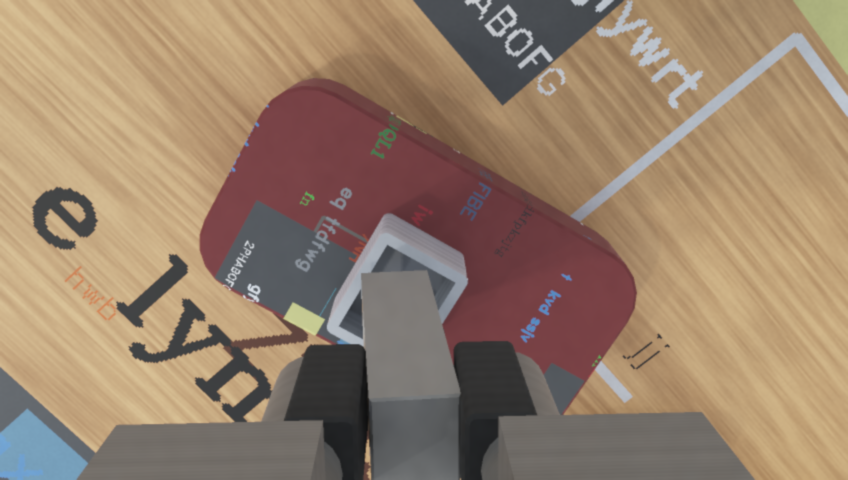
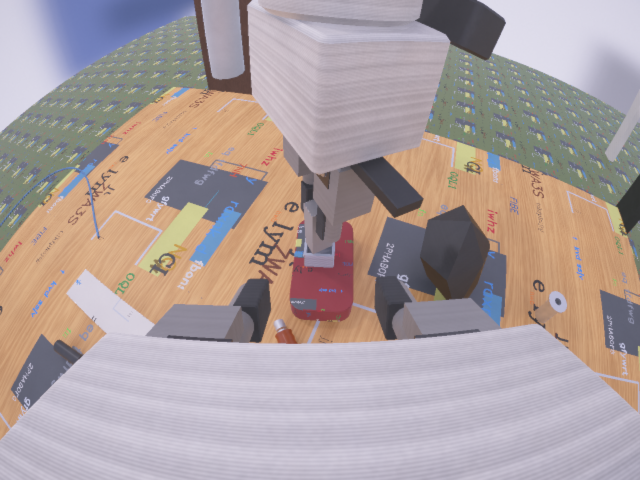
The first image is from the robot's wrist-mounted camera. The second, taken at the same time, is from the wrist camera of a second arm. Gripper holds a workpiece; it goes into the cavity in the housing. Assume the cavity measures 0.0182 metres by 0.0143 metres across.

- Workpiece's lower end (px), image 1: (394, 311)
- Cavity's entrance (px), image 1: (396, 304)
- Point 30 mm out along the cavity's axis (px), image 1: (390, 375)
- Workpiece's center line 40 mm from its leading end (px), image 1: (412, 428)
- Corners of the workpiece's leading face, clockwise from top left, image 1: (360, 272), (426, 269), (427, 348), (363, 352)
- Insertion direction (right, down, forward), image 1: [0.00, -0.27, 0.96]
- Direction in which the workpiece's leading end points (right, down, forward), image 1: [-0.09, -0.32, 0.94]
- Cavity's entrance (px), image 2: (319, 245)
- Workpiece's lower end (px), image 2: (318, 243)
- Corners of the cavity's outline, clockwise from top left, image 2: (308, 237), (332, 238), (331, 254), (306, 252)
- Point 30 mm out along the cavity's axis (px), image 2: (320, 218)
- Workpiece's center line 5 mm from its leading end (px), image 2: (318, 240)
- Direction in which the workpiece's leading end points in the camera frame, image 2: [-0.03, 0.52, 0.85]
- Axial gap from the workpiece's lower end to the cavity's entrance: 2.1 mm
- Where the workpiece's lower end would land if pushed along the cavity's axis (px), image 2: (318, 245)
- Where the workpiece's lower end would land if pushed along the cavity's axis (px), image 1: (395, 307)

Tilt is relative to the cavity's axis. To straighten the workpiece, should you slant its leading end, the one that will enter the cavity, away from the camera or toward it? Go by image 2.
toward

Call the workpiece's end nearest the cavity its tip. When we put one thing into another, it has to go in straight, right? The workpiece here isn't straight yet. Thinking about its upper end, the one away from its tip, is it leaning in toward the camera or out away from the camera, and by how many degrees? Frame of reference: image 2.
In toward the camera, 6 degrees.

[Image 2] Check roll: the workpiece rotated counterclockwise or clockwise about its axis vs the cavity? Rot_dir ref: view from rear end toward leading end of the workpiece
Counterclockwise

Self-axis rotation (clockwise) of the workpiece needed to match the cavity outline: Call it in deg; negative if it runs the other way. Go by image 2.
31

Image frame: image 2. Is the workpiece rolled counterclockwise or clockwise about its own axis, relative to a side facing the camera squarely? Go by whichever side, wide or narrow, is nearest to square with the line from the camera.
Counterclockwise

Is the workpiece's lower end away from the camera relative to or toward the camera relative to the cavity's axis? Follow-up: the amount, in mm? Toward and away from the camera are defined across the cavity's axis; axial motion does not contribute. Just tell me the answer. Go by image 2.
0.0 mm
